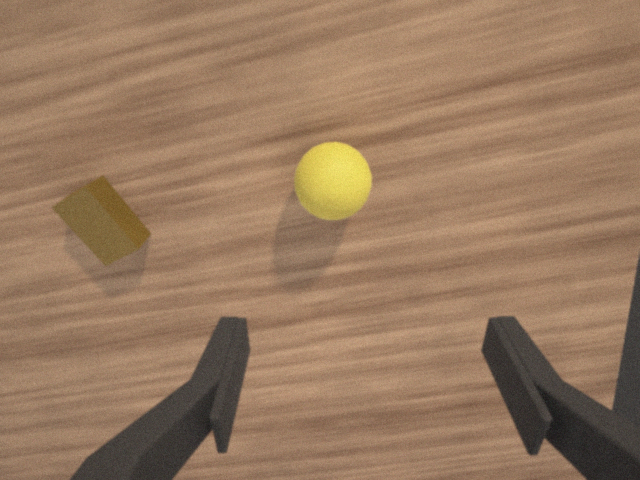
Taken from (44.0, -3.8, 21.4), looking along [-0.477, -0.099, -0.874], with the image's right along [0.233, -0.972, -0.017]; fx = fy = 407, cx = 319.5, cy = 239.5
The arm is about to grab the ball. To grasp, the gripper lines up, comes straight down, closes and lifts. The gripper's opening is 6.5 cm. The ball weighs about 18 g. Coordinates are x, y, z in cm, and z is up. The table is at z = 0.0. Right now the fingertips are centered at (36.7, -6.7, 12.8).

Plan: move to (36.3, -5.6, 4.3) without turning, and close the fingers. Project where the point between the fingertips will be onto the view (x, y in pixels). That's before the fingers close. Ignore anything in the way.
(325, 207)

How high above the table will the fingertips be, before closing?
4.3 cm

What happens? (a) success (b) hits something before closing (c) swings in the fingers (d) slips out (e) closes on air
e

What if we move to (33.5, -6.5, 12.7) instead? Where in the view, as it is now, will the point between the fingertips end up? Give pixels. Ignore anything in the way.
(329, 406)

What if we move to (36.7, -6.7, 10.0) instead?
(359, 277)

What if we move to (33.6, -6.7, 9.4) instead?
(335, 332)

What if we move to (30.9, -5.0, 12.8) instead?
(269, 450)

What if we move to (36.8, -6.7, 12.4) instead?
(365, 323)

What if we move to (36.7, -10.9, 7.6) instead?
(455, 263)

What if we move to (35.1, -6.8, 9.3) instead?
(348, 300)

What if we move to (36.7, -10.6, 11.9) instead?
(487, 337)
